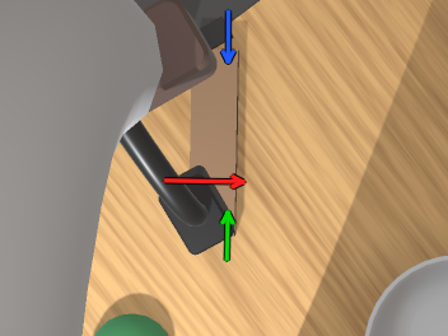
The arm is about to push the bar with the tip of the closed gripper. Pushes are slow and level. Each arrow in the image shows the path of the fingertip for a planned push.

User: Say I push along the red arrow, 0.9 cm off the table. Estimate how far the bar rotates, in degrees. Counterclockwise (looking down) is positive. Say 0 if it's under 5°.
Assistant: 33

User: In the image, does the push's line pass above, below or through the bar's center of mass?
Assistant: Below it

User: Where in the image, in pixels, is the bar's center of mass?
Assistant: [214, 142]

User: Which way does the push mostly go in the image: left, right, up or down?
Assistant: right

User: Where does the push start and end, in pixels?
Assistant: From [165, 180] to [242, 181]
